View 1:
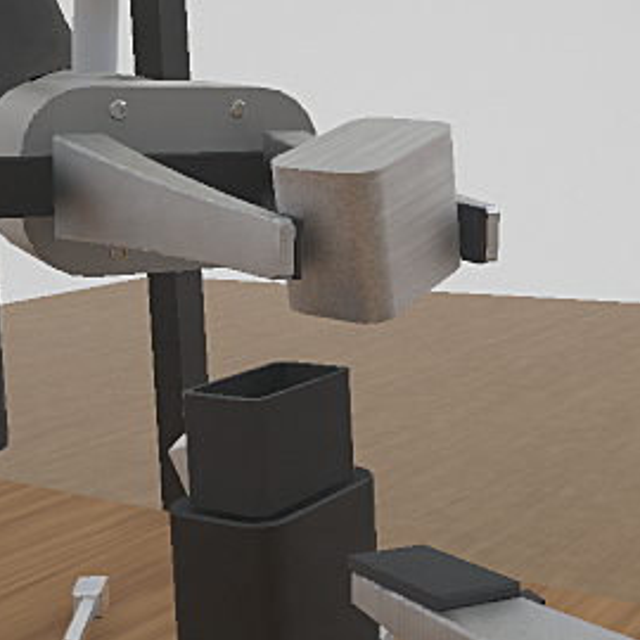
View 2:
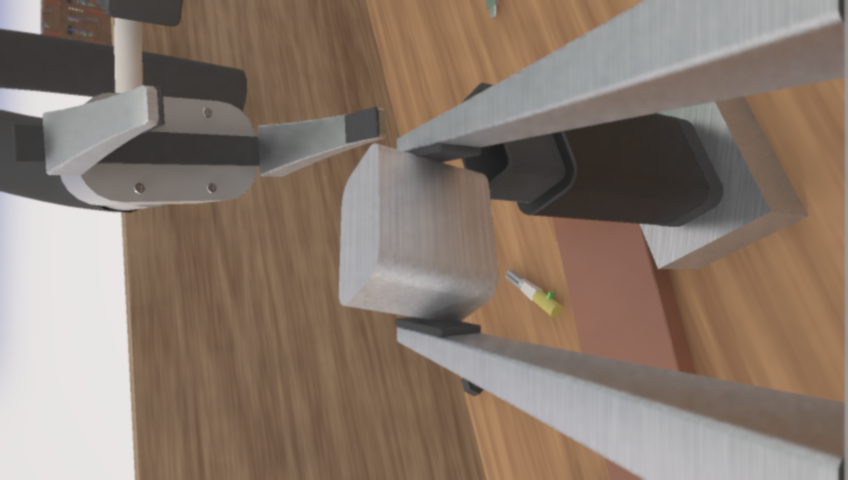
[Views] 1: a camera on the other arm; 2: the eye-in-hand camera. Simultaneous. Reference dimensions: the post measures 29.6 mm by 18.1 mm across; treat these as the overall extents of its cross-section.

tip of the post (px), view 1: [268, 379]
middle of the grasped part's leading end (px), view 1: [377, 285]
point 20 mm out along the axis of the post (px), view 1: [262, 271]
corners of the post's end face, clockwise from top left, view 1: [176, 392], [278, 360], [354, 367], [256, 402]
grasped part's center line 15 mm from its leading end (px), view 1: [370, 215]
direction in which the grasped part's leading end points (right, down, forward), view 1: [0.08, 0.93, 0.35]
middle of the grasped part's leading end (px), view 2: [468, 248]
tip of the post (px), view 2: [479, 140]
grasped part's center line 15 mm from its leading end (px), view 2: [415, 236]
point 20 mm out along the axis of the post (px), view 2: [421, 130]
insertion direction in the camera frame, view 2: [0.81, 0.03, 0.58]
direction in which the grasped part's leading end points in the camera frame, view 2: [0.89, 0.20, 0.41]
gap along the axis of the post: 13 mm
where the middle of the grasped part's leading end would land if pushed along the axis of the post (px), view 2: [505, 249]
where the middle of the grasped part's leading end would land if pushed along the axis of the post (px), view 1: [380, 347]
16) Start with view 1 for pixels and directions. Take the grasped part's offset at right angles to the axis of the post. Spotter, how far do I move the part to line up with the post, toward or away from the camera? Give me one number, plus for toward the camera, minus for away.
+25 mm
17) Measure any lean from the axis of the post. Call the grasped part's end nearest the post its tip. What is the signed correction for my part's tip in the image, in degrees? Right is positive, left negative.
-4°
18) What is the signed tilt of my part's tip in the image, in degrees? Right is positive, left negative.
4°
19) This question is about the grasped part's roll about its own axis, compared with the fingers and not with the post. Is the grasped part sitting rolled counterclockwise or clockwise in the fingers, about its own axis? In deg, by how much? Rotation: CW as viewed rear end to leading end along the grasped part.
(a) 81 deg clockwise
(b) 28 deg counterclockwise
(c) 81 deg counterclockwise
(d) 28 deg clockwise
b
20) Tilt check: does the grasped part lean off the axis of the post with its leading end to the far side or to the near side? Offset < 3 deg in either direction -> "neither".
far side
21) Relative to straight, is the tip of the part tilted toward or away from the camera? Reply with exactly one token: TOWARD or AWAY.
AWAY
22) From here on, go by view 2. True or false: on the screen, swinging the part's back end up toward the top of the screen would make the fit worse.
True
